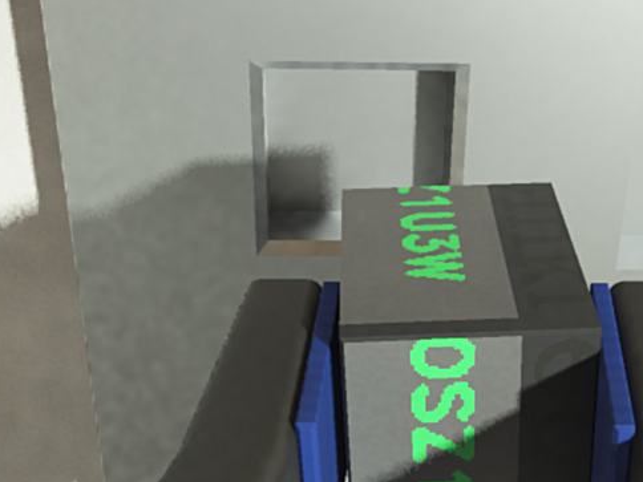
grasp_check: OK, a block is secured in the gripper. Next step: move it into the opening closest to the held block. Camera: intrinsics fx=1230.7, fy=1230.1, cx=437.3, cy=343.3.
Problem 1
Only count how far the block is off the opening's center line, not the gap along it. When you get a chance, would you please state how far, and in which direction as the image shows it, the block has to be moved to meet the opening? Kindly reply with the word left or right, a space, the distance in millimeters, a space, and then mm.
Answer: left 10.4 mm

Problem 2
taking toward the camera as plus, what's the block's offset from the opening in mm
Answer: +1.5 mm

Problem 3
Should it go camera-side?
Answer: No.

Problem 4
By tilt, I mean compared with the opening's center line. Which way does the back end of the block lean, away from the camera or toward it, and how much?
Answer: Toward the camera, 3 degrees.

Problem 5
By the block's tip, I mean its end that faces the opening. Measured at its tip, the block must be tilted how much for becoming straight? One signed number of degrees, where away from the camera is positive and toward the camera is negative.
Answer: -3°

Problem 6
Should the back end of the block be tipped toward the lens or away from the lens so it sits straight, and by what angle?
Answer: Away from the lens, 3°

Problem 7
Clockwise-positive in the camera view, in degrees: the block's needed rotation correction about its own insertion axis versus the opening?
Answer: 3°

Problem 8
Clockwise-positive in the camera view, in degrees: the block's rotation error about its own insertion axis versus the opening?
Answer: -3°
